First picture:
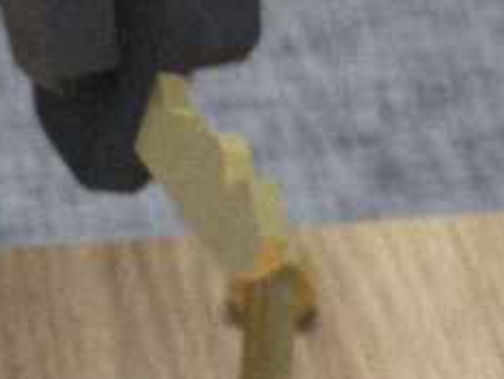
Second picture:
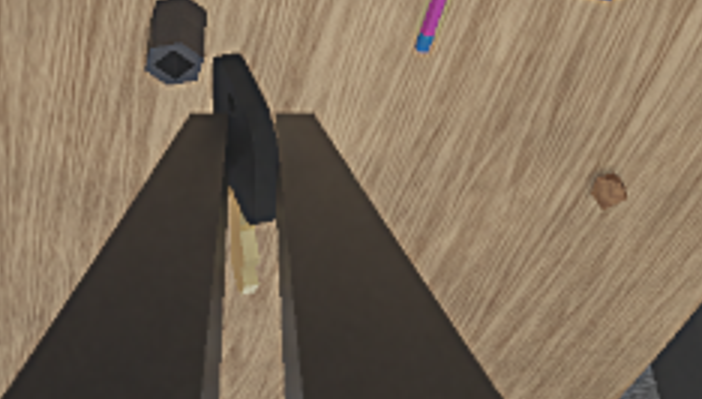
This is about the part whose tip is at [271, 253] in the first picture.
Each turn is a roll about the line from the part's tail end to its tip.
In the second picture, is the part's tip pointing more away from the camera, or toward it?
away
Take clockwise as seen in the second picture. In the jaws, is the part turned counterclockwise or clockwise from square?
counterclockwise
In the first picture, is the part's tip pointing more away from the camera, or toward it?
toward
